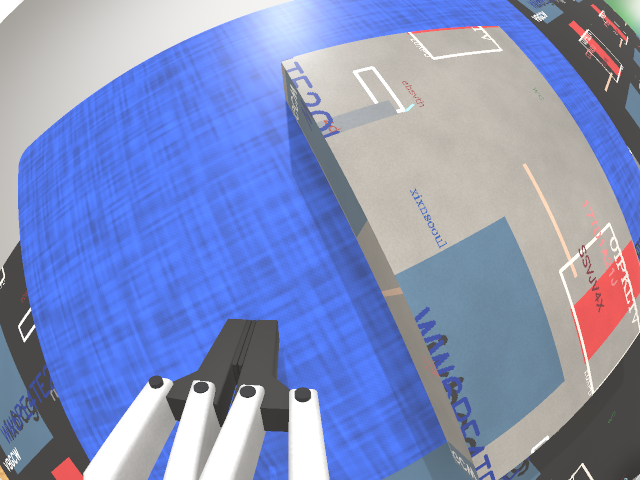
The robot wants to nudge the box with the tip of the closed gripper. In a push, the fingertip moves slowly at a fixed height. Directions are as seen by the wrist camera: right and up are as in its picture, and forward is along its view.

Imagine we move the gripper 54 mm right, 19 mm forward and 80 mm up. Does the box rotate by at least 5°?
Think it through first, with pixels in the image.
The push goes from [253, 330] to [375, 151].
In the image, it goes mostly up.
The center of mass is at [513, 207]. Projected to the push's height, it's at [502, 213].
The push's line passes left of the center of mass.
Pushing up, left of the center of mass, turns it clockwise.
Answer: Yes
